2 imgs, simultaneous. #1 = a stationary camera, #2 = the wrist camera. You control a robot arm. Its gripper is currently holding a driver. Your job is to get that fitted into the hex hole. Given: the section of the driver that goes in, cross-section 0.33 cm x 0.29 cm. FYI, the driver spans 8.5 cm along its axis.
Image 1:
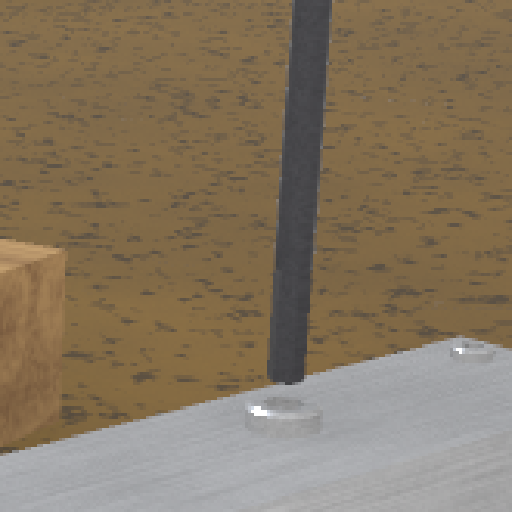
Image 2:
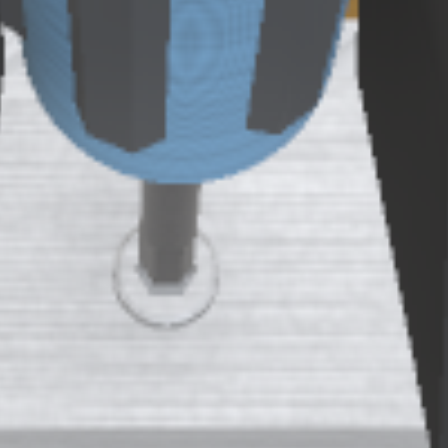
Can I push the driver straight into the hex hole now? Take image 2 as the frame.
Yes. It's lined up and straight, so guide it straight in.
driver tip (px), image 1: (285, 380)
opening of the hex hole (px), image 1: (283, 403)
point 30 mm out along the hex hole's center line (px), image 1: (306, 57)
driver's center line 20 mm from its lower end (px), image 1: (301, 151)
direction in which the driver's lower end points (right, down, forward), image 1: [-0.03, 0.95, 0.32]
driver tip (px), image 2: (166, 261)
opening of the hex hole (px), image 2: (166, 268)
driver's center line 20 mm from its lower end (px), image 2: (170, 179)
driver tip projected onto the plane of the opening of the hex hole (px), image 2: (166, 268)
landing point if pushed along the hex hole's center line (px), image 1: (283, 403)
